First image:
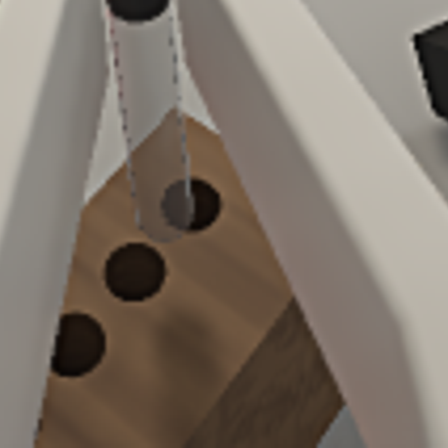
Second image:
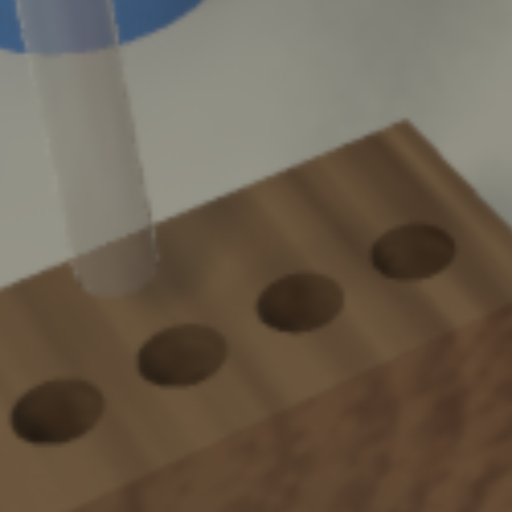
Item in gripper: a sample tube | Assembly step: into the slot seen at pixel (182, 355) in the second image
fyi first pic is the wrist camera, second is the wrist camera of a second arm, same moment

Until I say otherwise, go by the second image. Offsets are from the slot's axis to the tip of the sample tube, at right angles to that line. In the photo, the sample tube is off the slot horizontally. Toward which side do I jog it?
The right side
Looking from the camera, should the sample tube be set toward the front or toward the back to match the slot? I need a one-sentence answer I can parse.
It should be set toward the front.
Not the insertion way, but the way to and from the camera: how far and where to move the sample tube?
2.3 mm closer to the camera
